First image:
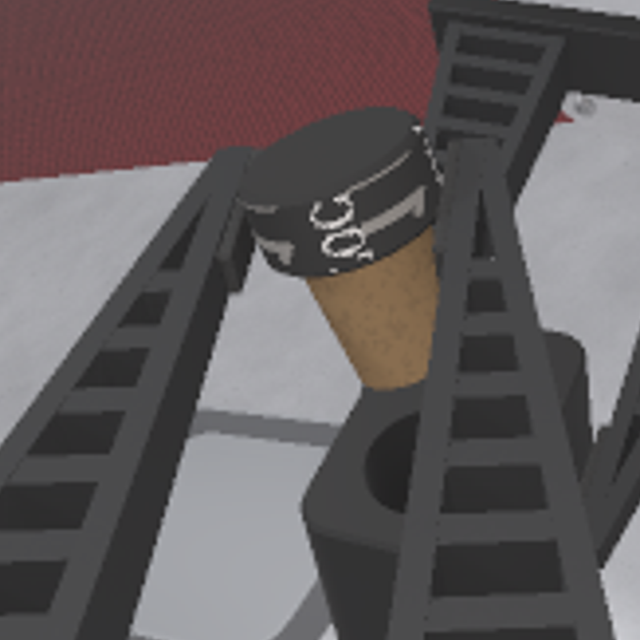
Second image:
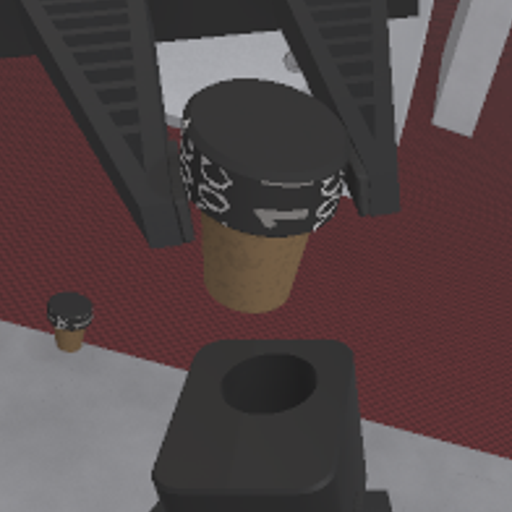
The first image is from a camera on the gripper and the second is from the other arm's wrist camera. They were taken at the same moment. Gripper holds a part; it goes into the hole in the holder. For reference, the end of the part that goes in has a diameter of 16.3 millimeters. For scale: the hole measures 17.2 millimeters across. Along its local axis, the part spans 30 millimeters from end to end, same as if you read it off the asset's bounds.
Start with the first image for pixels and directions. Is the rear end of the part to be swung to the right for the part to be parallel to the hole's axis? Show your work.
Leading end at [409, 353]
20 mm back along its center line: [355, 219]
If it were straight, that would be at [388, 237]
The difference has a component of 28.8 px to the left
At about 8.59 px/mm, that's 28.8 / 8.59 = 3.4 mm
Its rear end leans asin(3.4 / 20) = 10° that way, so its leading end points to the right
Answer: yes
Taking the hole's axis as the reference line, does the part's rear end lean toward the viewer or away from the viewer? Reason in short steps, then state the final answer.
Leading end at [409, 353]
20 mm back along its center line: [355, 219]
If it were straight, that would be at [388, 237]
The difference has a component of 30.9 px away from the viewer
At about 5.6 px/mm, that's 30.9 / 5.6 = 5.5 mm
Its rear end leans asin(5.5 / 20) = 16° that way, so its leading end points toward the viewer
Answer: away
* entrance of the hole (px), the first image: [427, 460]
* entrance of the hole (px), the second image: [269, 382]
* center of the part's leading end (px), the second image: [247, 282]
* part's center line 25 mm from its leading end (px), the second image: [265, 153]
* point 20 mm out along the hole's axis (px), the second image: [250, 287]
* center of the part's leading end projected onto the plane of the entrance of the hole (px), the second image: [267, 383]
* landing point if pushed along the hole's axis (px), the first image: [429, 460]
